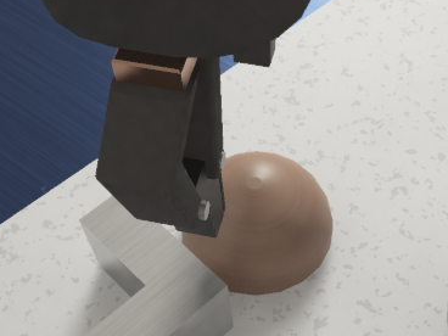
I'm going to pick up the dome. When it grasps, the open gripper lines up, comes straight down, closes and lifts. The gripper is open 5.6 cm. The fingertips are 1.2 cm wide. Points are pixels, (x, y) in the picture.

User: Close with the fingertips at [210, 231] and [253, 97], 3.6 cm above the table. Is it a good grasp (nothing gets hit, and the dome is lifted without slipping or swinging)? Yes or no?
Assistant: No
